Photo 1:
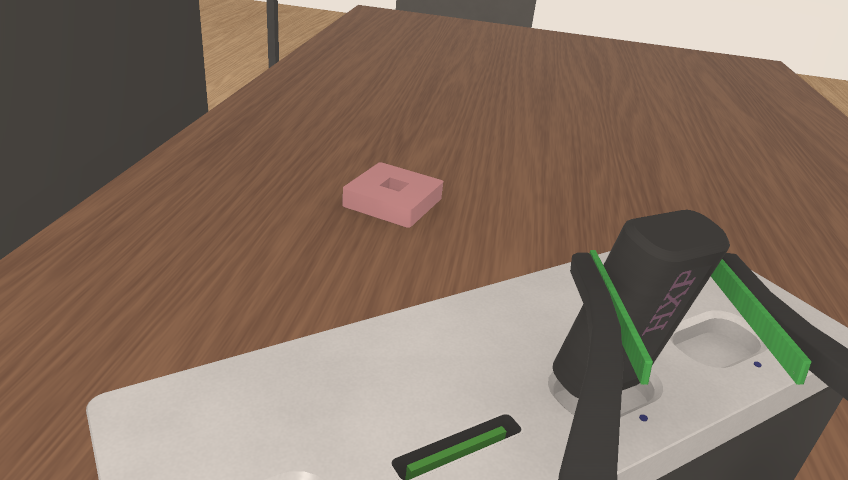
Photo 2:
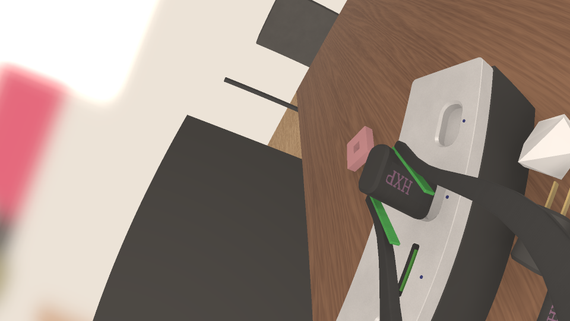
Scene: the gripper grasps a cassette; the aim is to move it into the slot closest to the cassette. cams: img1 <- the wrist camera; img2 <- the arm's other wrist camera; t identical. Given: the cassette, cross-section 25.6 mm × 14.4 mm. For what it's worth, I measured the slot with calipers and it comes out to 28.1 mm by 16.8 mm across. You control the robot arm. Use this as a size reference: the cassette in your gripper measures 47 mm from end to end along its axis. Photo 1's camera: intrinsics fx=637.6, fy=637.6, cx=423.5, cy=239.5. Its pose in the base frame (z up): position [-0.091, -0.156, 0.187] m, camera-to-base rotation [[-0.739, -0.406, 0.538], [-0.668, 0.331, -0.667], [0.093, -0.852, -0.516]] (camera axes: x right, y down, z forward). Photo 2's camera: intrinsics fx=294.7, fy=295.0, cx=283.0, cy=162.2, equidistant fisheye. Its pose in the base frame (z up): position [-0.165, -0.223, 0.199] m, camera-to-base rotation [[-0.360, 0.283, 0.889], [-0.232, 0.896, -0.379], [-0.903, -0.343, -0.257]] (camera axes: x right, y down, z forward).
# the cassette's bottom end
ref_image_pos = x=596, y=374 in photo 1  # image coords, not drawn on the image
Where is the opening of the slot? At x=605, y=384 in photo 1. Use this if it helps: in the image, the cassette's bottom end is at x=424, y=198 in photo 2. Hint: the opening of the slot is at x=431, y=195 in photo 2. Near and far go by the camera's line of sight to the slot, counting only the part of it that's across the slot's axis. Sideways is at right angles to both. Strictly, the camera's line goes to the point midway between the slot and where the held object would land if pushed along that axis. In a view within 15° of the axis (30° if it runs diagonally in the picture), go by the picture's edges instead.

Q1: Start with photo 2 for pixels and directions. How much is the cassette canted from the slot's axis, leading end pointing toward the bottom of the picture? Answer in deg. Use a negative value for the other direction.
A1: +5
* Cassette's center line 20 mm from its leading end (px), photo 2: x=404, y=186
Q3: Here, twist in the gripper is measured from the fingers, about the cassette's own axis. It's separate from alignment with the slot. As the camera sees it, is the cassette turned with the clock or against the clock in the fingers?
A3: against
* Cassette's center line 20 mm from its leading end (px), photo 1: x=628, y=319
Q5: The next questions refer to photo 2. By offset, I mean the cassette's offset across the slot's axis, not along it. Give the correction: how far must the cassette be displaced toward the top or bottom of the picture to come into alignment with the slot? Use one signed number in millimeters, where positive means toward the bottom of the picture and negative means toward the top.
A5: -3.5 mm
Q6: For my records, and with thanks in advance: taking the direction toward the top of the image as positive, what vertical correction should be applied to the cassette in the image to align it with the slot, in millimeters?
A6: +3.5 mm
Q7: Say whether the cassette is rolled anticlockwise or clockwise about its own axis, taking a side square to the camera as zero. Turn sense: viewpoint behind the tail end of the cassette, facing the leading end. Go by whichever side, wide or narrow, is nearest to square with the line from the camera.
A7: Anticlockwise
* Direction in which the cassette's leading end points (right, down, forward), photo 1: [-0.22, 0.78, 0.59]
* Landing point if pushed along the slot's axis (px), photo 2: x=428, y=200
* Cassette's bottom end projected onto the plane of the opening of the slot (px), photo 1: x=593, y=384
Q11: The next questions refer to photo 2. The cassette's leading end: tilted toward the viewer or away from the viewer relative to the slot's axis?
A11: Away
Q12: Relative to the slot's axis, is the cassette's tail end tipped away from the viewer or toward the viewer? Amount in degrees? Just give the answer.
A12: 8° toward
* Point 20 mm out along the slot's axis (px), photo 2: x=408, y=184
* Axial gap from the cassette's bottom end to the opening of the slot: 3.6 mm
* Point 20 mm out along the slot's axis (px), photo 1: x=625, y=323
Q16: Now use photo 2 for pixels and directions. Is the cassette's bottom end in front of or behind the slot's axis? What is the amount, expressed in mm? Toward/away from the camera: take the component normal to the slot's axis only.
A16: 0.6 mm behind
